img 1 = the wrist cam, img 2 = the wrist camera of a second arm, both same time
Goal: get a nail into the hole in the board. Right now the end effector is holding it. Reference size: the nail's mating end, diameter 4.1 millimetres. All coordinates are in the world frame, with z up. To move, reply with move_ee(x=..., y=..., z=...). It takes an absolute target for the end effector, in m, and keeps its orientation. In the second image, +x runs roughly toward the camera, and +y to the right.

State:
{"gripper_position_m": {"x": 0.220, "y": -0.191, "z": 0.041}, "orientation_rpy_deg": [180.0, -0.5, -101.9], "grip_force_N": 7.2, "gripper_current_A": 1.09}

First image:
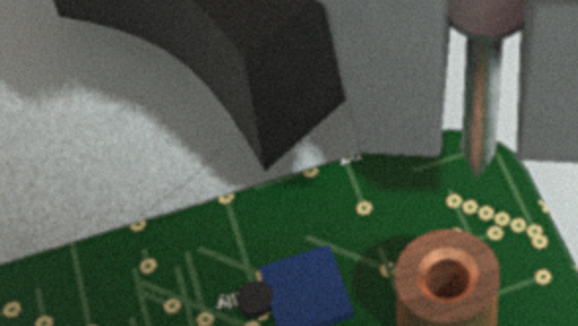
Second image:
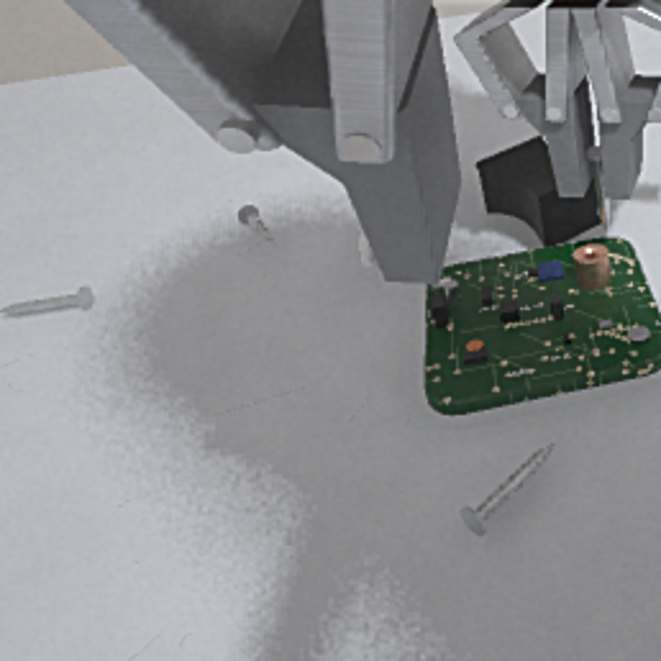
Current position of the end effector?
{"x": 0.220, "y": -0.191, "z": 0.041}
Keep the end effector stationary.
move_ee(x=0.220, y=-0.191, z=0.041)
